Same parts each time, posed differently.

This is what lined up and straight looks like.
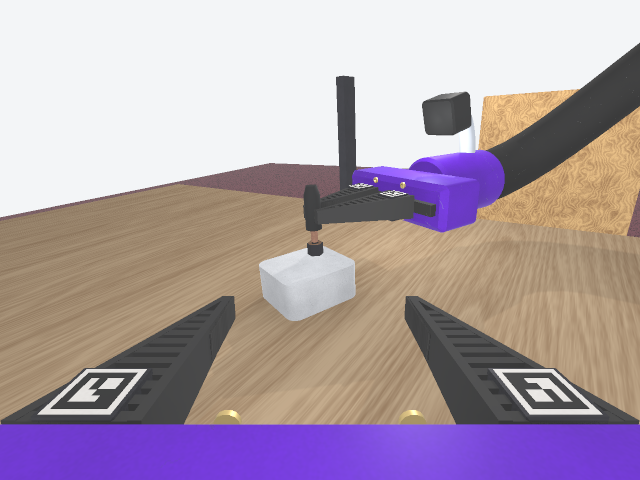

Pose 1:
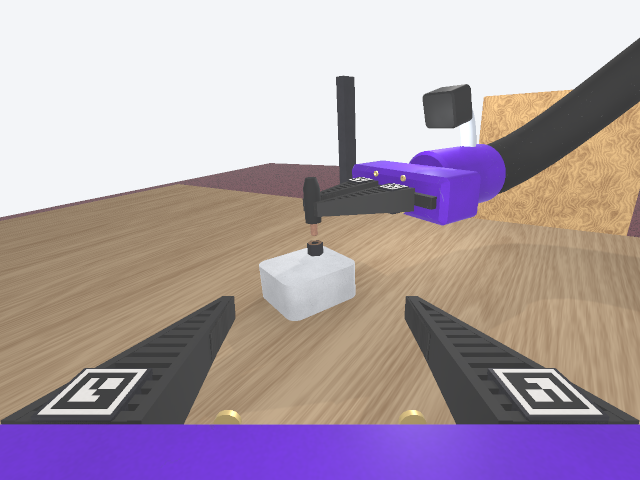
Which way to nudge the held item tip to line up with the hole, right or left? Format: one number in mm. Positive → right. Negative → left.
0.0

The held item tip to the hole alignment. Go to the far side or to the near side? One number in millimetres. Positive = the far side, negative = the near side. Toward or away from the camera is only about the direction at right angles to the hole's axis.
0.0

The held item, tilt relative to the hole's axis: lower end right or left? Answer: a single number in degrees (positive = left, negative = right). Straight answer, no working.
+0.2
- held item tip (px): (314, 235)

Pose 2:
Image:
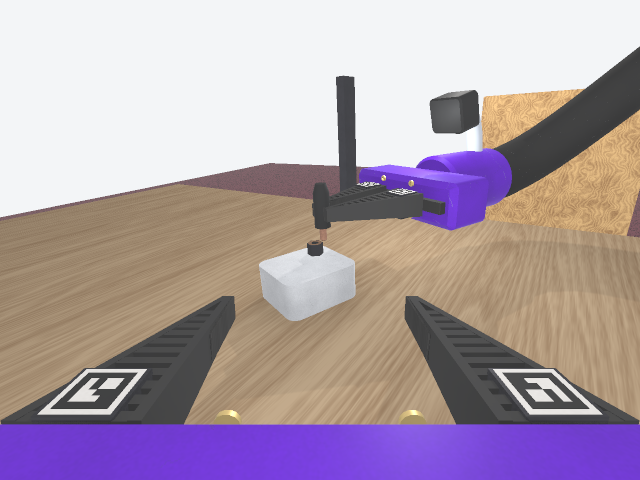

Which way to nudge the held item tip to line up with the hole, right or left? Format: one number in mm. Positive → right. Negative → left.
-7.0

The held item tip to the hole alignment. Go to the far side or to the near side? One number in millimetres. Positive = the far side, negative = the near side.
-0.5

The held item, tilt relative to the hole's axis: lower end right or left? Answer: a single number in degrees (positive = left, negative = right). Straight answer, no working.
0.0
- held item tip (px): (323, 240)

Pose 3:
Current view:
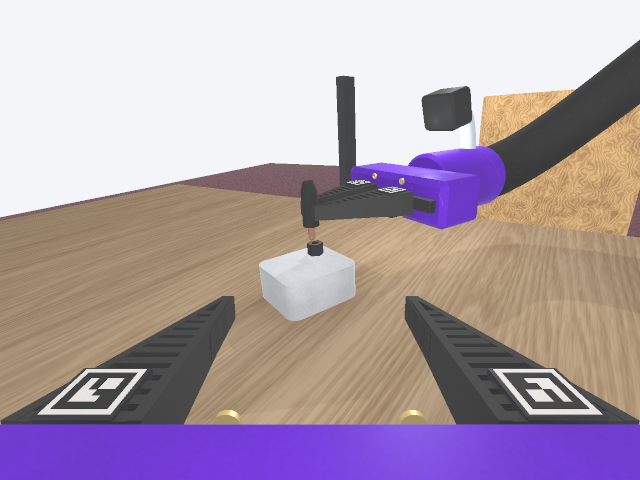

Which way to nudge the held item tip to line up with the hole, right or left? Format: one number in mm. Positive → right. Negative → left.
+1.9

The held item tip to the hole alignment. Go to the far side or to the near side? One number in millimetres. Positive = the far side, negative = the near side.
+3.8

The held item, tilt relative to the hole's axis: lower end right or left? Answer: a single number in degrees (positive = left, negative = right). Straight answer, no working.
0.0
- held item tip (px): (312, 239)

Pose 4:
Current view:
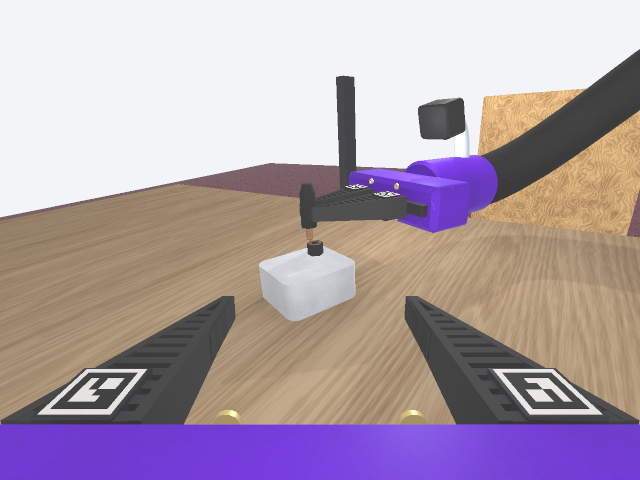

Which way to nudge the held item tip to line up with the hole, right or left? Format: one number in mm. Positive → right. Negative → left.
+3.9

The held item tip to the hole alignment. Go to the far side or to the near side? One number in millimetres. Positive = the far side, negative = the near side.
-7.8

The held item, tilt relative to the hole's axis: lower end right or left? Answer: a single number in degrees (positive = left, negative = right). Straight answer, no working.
+1.2
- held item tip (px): (309, 239)

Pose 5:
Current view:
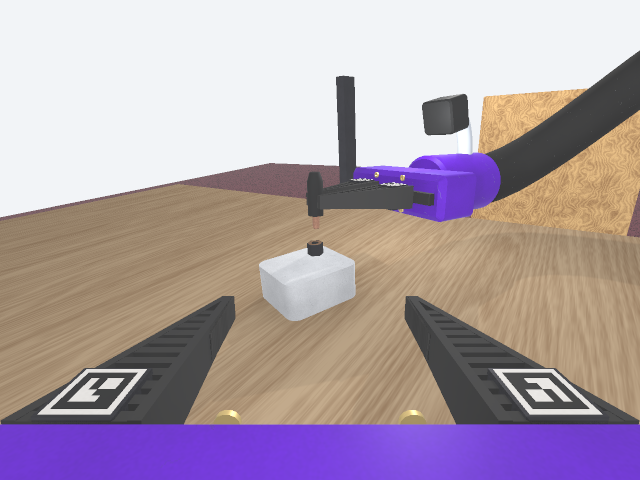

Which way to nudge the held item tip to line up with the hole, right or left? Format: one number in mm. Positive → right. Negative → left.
-1.8

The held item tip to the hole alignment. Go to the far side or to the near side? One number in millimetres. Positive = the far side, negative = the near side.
-10.0

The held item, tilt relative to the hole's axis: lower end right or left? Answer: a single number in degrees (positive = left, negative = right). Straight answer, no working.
+2.1
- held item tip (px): (316, 228)
